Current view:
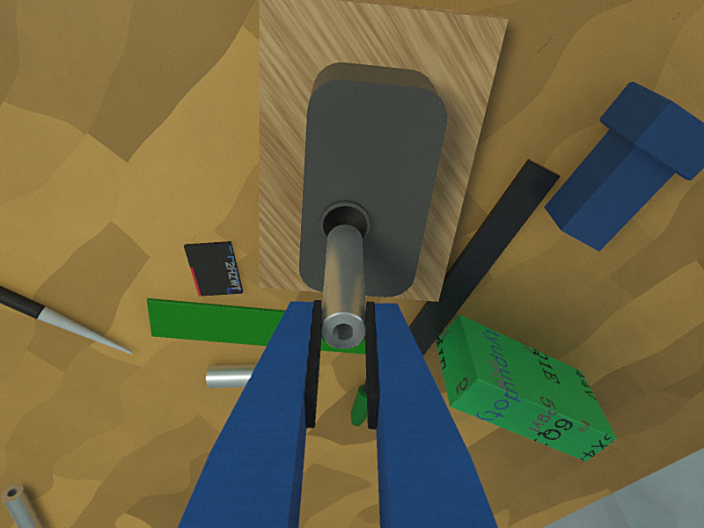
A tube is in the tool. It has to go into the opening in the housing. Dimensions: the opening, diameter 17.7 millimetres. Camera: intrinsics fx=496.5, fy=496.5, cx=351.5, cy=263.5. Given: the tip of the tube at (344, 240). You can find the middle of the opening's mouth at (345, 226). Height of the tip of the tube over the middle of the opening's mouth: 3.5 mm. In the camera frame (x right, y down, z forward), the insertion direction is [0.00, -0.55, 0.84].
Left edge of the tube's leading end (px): (327, 239)
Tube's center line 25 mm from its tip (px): (344, 273)
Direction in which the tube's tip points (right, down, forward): [-0.01, -0.52, 0.86]
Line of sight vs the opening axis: 29°
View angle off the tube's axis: 28°
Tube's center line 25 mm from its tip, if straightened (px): (344, 276)
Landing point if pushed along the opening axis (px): (344, 235)

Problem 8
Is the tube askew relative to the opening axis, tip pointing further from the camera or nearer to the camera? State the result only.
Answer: Further

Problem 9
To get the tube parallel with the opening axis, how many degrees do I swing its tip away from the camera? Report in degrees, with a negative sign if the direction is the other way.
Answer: -2

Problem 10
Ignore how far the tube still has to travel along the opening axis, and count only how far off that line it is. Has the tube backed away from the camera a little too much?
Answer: Yes
